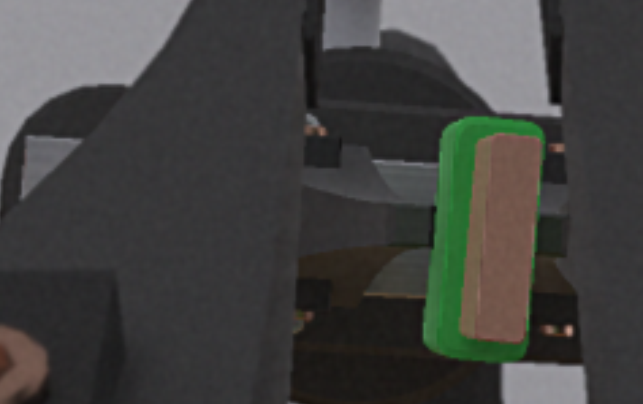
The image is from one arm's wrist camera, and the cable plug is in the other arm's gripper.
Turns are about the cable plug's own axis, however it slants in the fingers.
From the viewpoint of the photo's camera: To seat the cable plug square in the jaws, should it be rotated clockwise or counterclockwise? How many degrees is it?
counterclockwise, 2 degrees

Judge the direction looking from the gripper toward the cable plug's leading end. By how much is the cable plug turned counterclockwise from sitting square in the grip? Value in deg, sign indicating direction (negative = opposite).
2

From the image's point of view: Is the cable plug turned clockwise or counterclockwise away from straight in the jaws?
clockwise
